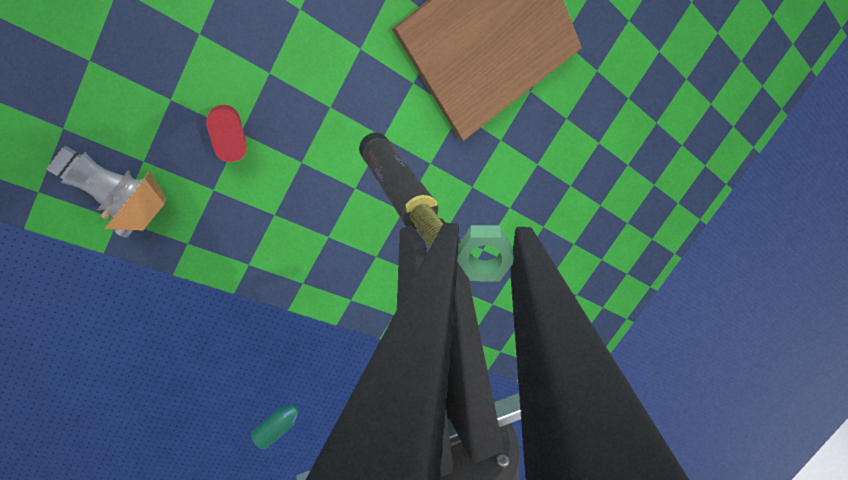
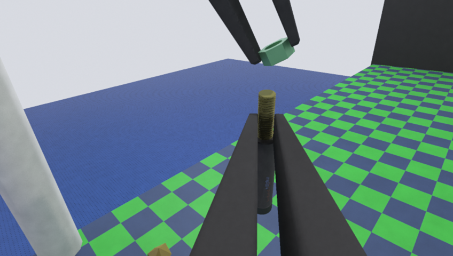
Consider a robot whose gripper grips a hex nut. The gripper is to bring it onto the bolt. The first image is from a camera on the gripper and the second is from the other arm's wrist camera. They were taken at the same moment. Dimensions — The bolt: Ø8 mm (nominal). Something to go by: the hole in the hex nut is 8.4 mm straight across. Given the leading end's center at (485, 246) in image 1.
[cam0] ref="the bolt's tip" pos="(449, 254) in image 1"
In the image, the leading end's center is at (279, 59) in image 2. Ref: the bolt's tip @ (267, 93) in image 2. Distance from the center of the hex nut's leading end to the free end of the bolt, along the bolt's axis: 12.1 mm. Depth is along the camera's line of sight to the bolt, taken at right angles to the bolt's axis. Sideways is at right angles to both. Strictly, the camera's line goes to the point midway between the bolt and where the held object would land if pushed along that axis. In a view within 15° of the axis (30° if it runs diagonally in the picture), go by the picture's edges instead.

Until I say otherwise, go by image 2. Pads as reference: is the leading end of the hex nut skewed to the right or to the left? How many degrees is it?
0 deg
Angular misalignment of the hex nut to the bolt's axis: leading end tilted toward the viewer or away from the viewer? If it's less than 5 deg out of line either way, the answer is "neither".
toward
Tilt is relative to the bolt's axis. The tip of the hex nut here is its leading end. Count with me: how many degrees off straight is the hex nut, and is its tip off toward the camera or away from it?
7 degrees, toward the camera.
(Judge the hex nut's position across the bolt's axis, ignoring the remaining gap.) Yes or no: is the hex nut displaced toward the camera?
No
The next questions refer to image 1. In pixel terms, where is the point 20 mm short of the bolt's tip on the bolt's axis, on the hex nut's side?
(480, 297)
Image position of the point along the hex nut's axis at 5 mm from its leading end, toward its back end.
(485, 256)
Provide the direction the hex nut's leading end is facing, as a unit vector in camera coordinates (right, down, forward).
[0.11, -0.47, 0.88]
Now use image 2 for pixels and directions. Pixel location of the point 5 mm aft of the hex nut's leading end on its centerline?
(274, 48)
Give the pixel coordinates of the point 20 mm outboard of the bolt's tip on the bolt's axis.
(269, 48)
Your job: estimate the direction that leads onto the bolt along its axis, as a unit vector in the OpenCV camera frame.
[0.05, 0.81, 0.59]
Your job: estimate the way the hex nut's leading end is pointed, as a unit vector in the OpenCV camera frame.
[0.47, 0.81, 0.36]
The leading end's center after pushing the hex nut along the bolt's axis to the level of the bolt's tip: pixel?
(277, 83)
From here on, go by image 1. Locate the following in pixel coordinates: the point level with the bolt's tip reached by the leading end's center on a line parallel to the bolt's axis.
(465, 223)
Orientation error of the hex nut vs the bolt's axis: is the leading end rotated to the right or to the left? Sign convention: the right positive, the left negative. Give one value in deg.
19
